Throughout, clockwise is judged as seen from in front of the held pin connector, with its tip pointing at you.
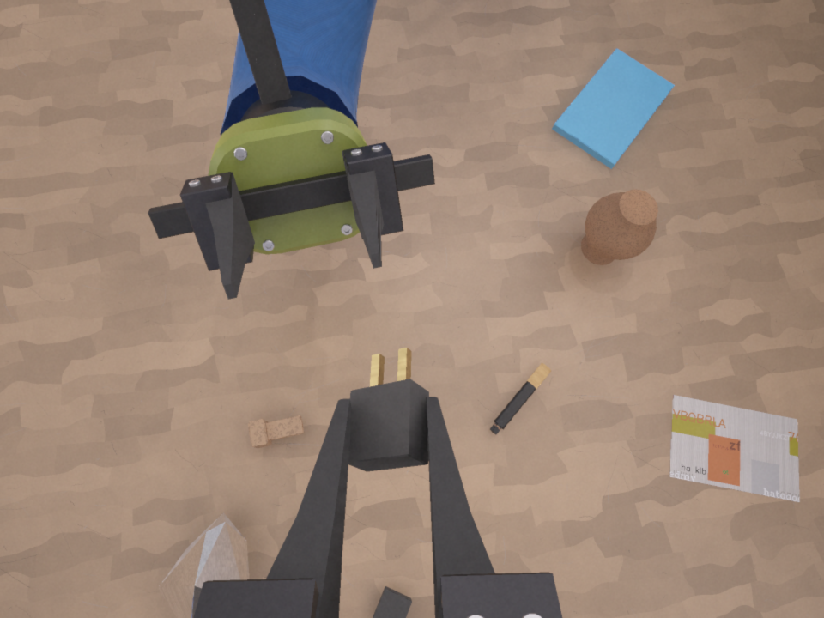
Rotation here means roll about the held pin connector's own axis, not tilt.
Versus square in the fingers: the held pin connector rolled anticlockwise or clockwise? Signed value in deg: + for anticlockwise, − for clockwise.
-29
